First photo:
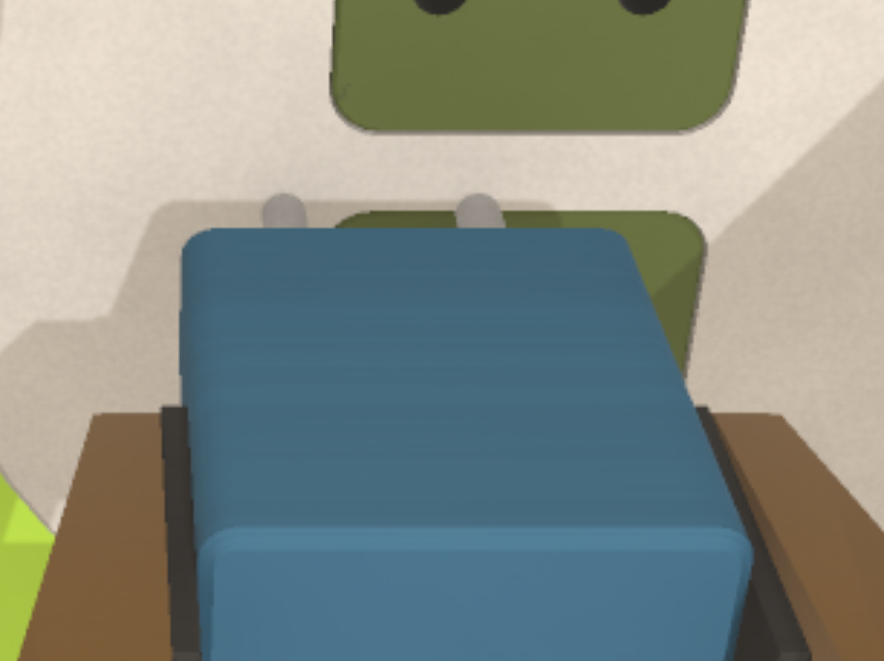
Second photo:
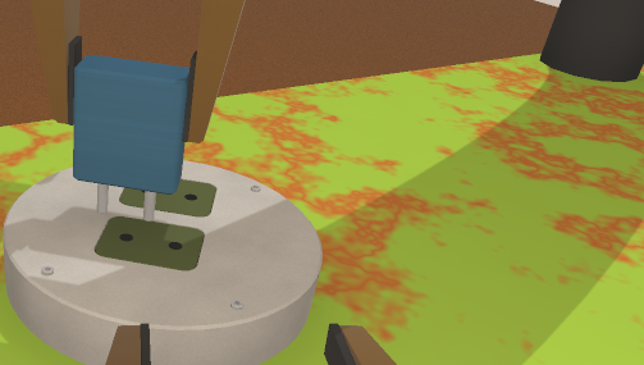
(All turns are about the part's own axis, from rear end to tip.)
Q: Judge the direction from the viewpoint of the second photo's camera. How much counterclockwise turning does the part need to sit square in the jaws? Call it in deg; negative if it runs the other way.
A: 0.0

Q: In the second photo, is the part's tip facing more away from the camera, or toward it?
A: away

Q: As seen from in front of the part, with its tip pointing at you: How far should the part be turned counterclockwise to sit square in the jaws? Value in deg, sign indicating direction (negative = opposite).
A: 0.0
